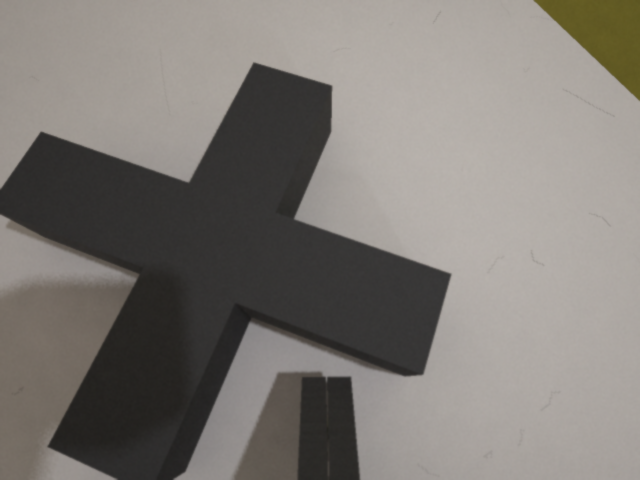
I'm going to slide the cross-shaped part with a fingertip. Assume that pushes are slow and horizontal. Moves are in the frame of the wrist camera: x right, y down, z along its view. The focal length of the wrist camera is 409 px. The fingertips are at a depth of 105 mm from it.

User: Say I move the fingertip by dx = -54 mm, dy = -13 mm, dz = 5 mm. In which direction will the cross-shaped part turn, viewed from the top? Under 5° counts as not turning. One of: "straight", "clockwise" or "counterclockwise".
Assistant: clockwise

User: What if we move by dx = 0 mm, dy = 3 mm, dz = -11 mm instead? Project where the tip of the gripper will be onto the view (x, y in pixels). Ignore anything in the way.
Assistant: (327, 434)

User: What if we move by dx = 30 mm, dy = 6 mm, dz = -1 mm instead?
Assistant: (445, 431)

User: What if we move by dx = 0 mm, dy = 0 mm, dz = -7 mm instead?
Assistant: (327, 416)

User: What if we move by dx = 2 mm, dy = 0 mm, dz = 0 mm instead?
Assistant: (334, 404)

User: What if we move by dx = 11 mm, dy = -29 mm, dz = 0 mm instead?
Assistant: (369, 292)
